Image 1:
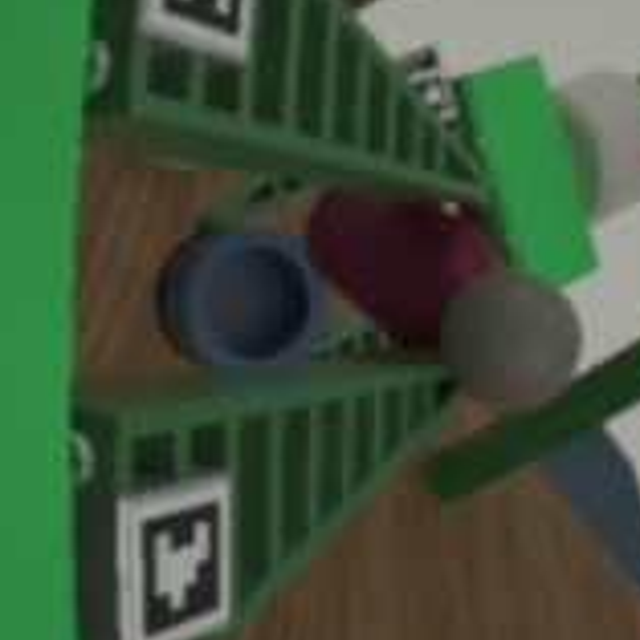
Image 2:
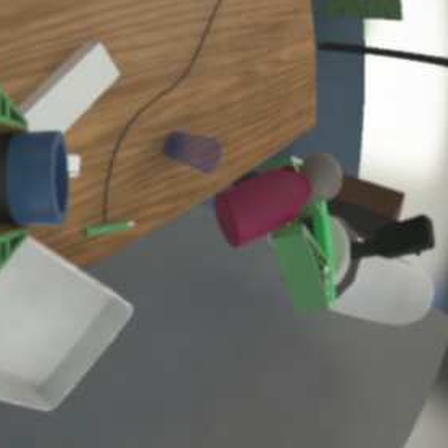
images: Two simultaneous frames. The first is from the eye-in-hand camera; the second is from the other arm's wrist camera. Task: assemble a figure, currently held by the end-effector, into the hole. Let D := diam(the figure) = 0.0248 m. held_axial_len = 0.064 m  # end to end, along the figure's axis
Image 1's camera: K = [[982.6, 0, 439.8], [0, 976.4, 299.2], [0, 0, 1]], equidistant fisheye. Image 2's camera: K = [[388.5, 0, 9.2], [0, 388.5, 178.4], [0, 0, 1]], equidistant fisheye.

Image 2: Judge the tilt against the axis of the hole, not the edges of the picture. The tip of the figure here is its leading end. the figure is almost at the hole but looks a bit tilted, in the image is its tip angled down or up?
its tip is angled down.

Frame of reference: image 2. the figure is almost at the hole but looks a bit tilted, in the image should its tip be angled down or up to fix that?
its tip should be angled up.

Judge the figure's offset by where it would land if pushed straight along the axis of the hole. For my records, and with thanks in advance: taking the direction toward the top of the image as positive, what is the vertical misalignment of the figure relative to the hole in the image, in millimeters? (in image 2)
-19.7 mm

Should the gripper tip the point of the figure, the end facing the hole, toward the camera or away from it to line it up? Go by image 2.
Away from it

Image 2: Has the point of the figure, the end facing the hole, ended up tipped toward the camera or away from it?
Toward the camera

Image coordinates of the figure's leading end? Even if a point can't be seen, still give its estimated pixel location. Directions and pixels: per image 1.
(360, 228)

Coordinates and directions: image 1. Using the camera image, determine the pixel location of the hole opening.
(258, 303)

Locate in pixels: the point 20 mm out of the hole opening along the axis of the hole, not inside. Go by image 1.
(288, 307)

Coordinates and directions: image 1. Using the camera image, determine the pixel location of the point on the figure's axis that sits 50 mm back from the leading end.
(500, 332)

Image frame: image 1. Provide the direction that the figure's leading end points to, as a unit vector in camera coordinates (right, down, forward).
[-0.51, -0.39, 0.77]

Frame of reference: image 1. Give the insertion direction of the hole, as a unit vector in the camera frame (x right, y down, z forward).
[-0.54, -0.04, 0.84]

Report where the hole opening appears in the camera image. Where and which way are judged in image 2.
(61, 177)

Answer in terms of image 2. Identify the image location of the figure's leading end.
(225, 221)

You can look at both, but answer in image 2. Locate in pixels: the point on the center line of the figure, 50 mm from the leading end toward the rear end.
(314, 179)

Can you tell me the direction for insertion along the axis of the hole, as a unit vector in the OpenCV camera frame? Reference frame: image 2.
[-0.95, 0.02, 0.31]

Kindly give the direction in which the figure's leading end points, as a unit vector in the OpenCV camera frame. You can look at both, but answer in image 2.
[-0.92, 0.35, 0.17]

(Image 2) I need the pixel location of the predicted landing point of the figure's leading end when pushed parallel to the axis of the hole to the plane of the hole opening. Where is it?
(62, 223)

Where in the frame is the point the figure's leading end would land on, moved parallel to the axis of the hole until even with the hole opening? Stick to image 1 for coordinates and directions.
(233, 234)

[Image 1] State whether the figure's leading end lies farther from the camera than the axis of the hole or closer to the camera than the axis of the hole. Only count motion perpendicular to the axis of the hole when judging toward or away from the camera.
Closer

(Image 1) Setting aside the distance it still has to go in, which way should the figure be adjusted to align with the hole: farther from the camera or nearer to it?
Farther
